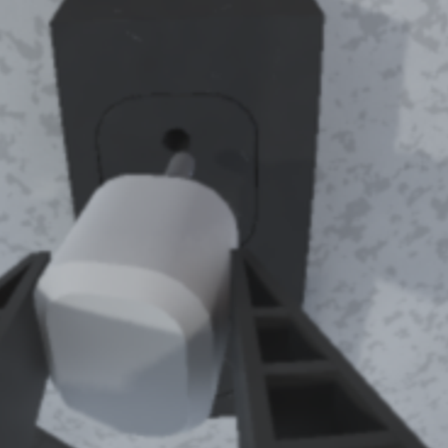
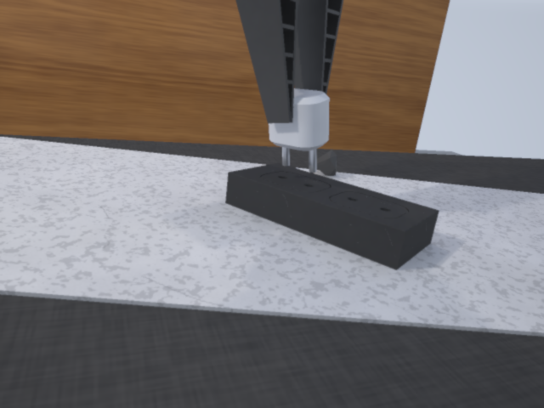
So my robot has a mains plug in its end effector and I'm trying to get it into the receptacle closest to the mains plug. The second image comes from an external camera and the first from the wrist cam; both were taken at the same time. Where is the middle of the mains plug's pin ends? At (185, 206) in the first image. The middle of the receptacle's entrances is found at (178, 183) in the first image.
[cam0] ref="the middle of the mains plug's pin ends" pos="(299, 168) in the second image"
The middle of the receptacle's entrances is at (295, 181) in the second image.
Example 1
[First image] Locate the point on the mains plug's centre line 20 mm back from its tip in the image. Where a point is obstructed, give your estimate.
(160, 269)
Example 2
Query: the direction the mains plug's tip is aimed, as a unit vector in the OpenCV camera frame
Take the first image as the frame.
[0.22, -0.37, 0.90]
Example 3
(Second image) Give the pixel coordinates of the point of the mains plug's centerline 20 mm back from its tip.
(298, 135)
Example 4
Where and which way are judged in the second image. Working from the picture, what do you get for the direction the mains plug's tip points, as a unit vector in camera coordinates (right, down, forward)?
[0.05, 0.90, 0.44]
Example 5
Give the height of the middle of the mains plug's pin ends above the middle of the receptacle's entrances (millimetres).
7.6
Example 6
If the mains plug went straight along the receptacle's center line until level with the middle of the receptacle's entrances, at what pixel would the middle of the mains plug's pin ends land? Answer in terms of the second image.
(297, 181)
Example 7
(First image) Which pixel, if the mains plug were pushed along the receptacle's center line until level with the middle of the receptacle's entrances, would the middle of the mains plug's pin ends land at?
(185, 184)
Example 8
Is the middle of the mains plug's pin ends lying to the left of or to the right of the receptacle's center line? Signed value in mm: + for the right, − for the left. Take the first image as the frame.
1.4
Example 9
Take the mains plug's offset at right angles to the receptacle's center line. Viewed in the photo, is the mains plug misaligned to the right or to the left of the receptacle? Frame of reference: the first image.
Right
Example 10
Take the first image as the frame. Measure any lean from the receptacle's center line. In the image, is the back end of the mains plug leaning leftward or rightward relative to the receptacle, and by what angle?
Leftward, 11°
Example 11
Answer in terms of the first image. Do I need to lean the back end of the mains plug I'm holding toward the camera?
No.
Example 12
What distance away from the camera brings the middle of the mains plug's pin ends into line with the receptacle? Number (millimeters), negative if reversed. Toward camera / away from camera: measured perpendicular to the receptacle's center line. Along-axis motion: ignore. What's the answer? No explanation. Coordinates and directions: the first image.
-0.4
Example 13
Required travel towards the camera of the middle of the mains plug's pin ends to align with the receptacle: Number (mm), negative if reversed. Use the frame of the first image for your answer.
0.4
